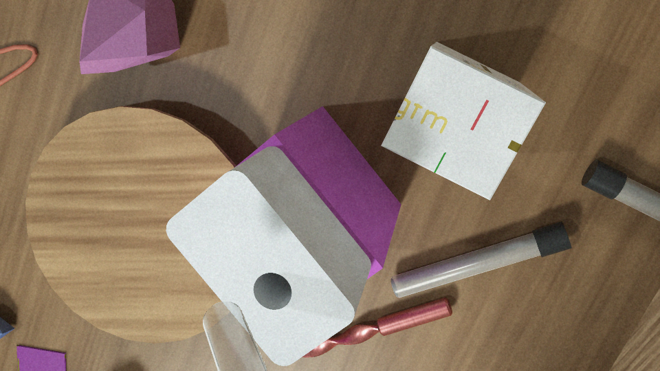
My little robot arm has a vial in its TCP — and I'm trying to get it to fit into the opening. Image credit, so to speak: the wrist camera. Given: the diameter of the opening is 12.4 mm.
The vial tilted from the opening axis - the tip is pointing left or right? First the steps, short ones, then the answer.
Tip at (222, 317)
20 mm back along its center line: (238, 360)
If it were straight, that would be at (195, 351)
The difference has a component of 38.6 px right
At about 3.77 px/mm, that's 38.6 / 3.77 = 10.2 mm
Its back end leans asin(10.2 / 20) = 31° that way, so its tip points left
Answer: left
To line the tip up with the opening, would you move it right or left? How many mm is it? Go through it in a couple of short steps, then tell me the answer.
Tip at (222, 317), opening at (272, 291)
Gap along the axis ≈ 22.1 mm
Pushed straight in, it lands at (246, 287)
Its miss has a component of 26.3 px left
Scale that way ≈ 3.08 px/mm
Offset = 26.3 / 3.08 = 8.5 mm
Answer: right, 8.5 mm
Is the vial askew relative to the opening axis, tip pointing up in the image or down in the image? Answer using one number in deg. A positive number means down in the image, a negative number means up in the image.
-9
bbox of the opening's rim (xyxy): [253, 272, 291, 309]
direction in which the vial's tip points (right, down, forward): [-0.36, -0.38, 0.85]
